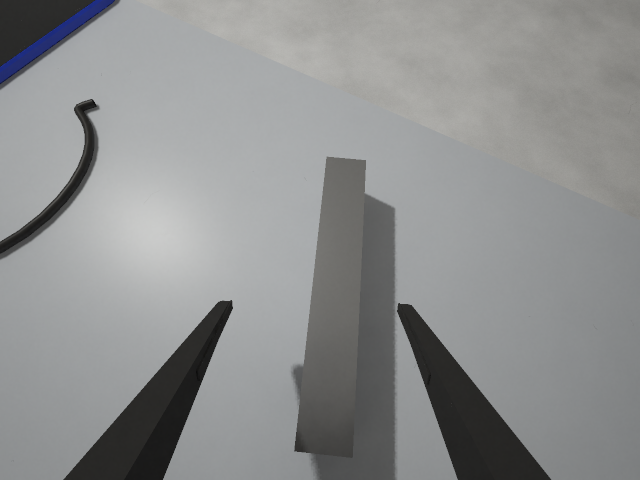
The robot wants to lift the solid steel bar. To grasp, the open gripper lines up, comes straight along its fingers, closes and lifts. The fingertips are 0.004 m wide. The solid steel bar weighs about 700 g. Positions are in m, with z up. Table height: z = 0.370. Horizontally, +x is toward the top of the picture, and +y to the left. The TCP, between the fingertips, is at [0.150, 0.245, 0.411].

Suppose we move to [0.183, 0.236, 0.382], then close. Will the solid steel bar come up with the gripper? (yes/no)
yes

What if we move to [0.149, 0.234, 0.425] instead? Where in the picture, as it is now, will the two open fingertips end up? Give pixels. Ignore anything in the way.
[253, 298] and [437, 302]

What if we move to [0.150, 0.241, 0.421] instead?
[237, 299] and [414, 302]
